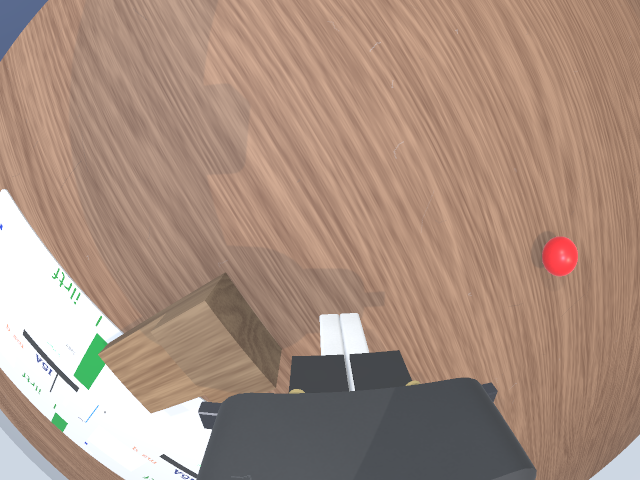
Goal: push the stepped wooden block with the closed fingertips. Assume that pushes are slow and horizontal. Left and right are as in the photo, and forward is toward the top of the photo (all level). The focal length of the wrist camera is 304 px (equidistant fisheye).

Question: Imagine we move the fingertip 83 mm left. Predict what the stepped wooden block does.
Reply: It slides, and turns counterclockwise by about 25° (seen from above).

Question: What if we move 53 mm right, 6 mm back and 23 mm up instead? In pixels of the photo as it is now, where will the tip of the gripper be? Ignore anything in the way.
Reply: [454, 349]
